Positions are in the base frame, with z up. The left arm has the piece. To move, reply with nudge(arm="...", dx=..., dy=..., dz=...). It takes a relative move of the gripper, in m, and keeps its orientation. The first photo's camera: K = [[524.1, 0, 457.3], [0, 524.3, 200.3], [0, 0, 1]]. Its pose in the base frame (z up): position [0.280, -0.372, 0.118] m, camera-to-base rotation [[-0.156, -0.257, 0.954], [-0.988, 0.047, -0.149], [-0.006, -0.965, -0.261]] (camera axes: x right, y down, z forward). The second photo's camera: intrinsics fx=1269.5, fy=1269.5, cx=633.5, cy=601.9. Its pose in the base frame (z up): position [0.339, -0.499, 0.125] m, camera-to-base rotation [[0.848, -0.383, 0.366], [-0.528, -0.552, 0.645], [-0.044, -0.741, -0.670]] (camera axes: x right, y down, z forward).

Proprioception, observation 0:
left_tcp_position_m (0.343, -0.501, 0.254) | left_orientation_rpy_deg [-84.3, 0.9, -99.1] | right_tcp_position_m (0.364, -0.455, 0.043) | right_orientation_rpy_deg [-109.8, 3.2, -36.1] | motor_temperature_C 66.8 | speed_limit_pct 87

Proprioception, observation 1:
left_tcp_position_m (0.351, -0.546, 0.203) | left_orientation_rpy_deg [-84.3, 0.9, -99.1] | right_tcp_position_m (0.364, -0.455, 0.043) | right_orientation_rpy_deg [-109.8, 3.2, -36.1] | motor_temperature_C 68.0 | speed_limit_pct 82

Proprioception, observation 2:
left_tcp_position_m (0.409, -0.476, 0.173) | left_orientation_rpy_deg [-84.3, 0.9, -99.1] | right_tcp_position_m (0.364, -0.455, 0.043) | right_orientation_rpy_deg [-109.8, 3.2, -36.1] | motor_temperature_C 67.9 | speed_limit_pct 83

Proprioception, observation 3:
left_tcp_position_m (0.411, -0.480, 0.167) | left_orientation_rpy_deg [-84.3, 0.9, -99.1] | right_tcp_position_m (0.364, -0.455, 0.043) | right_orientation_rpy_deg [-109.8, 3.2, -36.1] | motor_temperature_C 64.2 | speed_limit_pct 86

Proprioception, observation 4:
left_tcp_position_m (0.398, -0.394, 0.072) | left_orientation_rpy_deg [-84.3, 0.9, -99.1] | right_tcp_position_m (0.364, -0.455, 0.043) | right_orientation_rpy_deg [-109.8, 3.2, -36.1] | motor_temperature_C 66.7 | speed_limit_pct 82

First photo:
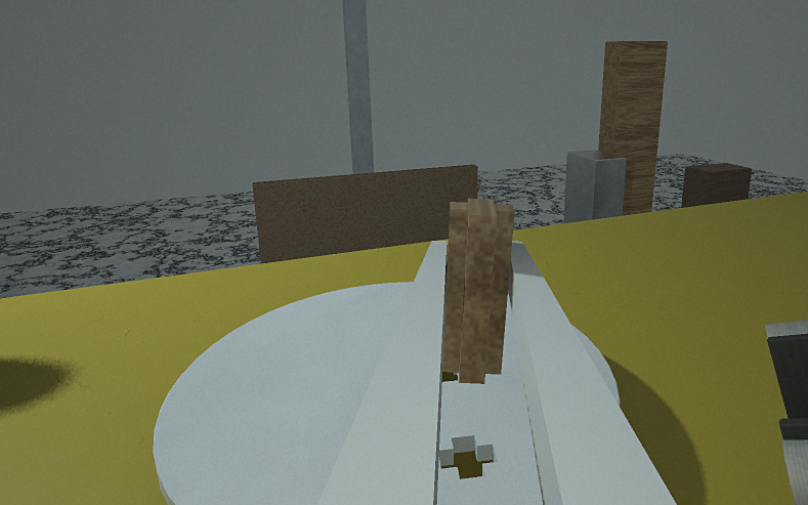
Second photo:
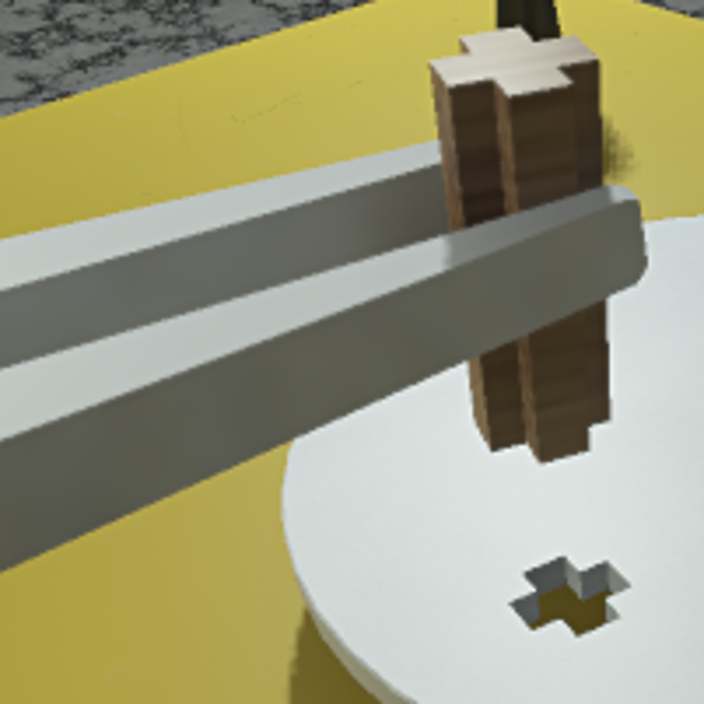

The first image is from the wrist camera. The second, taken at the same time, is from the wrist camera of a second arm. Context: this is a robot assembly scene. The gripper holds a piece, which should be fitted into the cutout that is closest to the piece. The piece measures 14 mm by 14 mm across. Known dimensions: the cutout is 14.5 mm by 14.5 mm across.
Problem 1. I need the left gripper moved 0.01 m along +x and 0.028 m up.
nudge(arm="left", dx=0.010, dy=0.000, dz=0.028)
